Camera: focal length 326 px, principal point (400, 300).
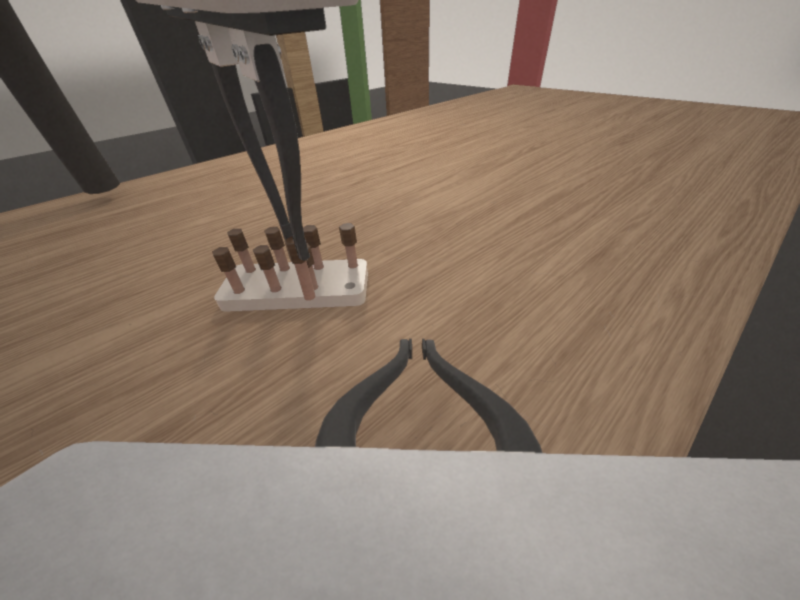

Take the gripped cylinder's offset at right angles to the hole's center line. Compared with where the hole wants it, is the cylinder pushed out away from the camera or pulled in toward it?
Pulled in
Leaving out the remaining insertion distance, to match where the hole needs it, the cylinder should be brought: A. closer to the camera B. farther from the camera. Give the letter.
B
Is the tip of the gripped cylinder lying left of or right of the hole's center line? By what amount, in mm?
Left, 32.3 mm
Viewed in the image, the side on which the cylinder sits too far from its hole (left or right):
Left
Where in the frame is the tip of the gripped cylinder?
(309, 297)
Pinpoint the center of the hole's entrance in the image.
(349, 285)
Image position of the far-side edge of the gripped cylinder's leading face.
(309, 294)
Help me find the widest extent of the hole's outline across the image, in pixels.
11 px
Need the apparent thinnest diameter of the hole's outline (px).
7 px
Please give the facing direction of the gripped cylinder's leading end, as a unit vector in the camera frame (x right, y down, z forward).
[0.06, 0.80, 0.60]
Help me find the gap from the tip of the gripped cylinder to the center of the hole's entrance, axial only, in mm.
7.2 mm
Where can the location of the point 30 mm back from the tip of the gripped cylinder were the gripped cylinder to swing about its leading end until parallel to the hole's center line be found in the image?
(300, 264)
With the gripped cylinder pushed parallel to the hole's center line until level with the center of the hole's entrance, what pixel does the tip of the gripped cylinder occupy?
(312, 304)
